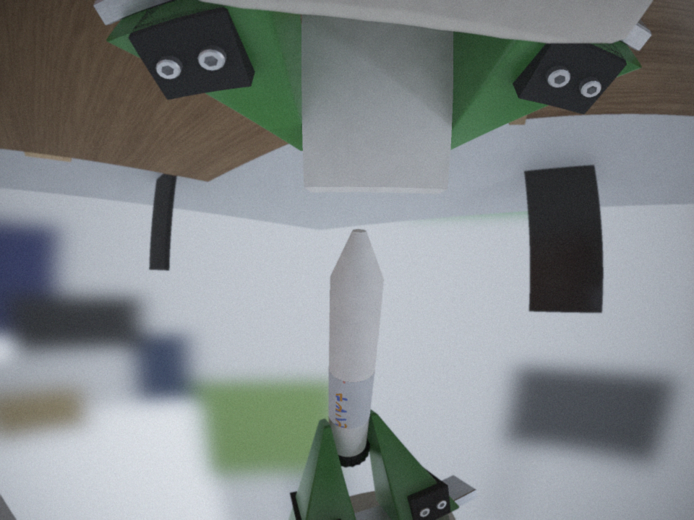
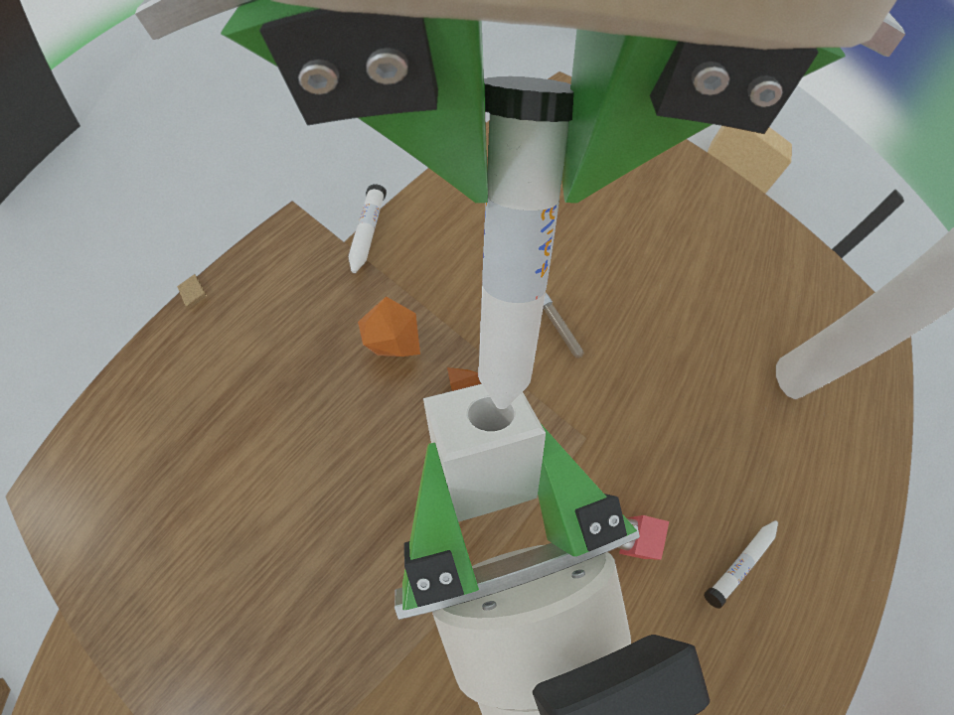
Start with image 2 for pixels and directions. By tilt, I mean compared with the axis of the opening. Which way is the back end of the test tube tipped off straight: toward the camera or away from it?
The back end is tipped toward the camera.

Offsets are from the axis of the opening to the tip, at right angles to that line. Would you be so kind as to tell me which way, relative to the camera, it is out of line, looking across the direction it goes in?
Toward the camera

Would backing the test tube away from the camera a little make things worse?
No

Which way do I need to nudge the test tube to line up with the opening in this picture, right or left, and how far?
Left, 4 mm

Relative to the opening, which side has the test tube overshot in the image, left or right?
Right

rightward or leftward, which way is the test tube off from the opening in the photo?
rightward

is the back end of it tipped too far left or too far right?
right

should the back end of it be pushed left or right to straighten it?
left
